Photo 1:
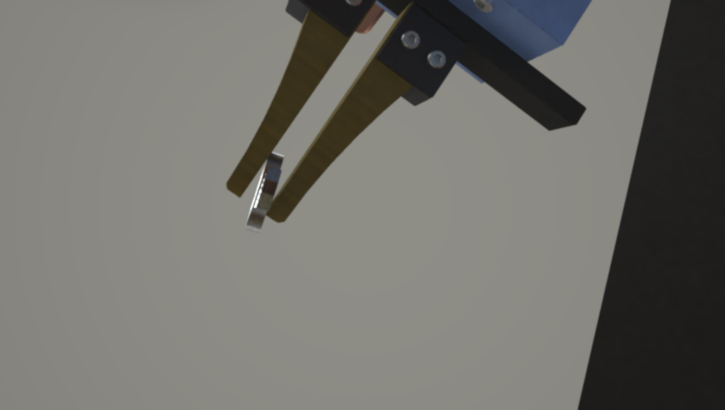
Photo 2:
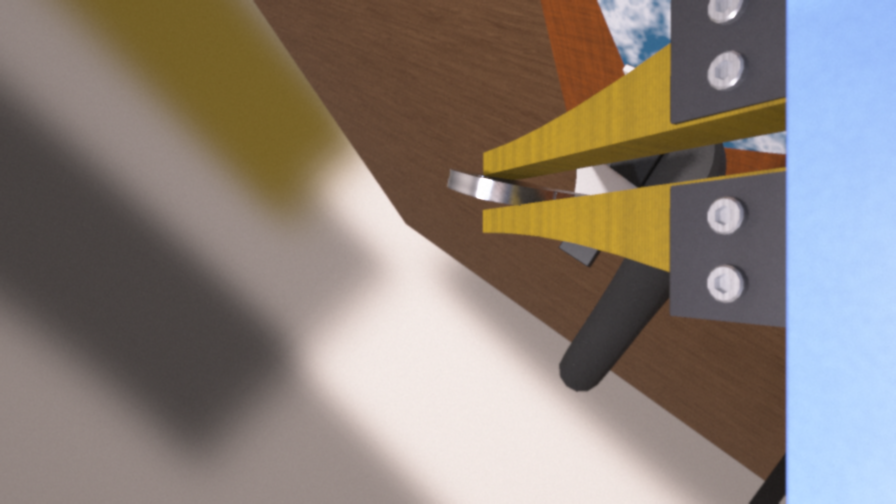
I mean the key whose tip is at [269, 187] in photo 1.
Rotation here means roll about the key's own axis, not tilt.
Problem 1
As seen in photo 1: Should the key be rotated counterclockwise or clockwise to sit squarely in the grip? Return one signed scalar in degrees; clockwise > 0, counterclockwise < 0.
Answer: 16
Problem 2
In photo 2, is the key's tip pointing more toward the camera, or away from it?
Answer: away
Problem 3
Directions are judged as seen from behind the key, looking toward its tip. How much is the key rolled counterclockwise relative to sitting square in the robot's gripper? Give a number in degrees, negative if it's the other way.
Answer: -16
